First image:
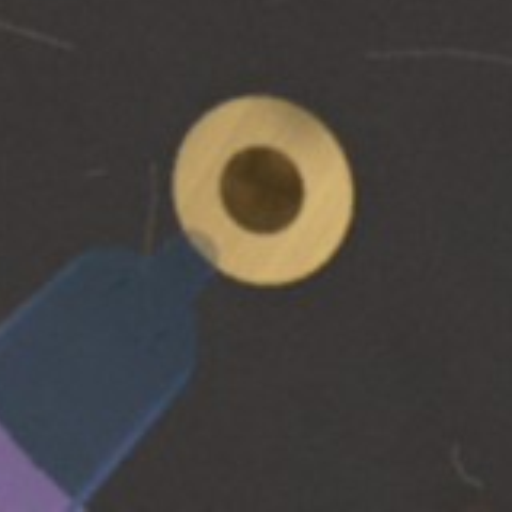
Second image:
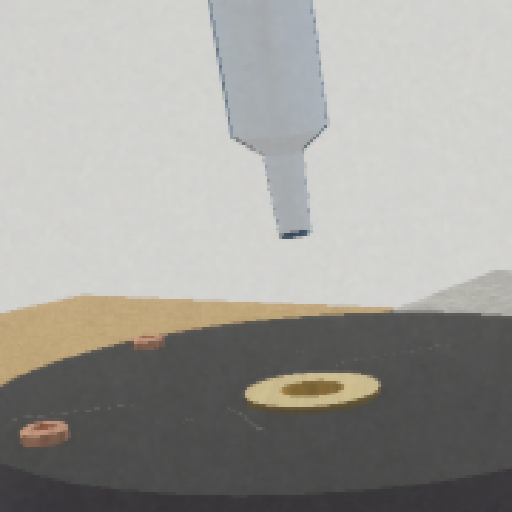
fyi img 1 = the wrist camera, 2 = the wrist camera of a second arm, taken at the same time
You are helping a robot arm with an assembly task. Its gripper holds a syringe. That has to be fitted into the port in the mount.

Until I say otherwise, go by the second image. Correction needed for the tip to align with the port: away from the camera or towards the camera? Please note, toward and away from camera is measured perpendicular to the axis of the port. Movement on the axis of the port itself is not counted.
Towards

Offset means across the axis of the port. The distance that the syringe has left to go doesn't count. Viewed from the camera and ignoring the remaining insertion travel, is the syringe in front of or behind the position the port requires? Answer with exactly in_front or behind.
behind

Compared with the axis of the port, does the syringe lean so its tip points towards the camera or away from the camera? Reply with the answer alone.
Away

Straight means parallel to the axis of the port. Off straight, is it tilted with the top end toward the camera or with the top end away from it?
Top toward

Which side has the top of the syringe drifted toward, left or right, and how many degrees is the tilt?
Left, 5°

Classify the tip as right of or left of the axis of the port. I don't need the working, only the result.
Left

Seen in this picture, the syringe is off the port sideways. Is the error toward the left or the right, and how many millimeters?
Toward the left, 1.0 mm
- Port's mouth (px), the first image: (261, 190)
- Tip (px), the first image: (195, 253)
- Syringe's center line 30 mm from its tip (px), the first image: (26, 425)
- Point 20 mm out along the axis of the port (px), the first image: (204, 263)
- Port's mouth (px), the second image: (312, 388)
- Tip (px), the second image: (295, 234)
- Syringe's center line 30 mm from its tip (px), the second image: (262, 13)
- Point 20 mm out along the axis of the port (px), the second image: (303, 250)
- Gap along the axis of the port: 22.2 mm
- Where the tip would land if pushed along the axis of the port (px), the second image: (305, 386)
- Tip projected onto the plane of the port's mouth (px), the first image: (259, 174)
